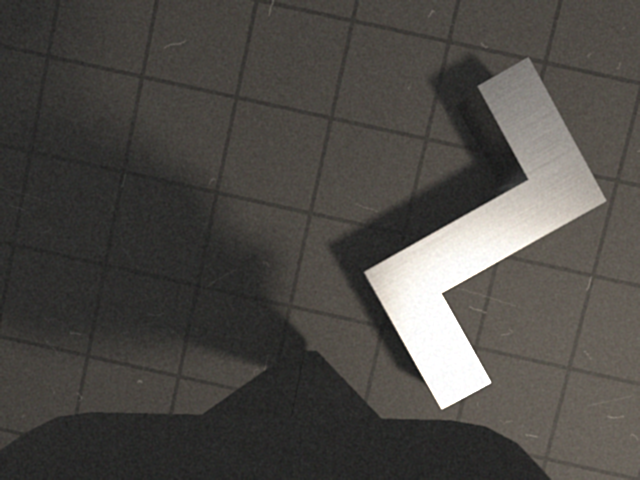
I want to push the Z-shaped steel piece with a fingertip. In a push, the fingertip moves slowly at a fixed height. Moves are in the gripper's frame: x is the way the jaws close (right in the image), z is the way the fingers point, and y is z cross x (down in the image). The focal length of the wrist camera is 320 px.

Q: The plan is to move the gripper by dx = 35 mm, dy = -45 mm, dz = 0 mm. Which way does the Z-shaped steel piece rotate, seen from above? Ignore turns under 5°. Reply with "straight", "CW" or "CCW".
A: CW
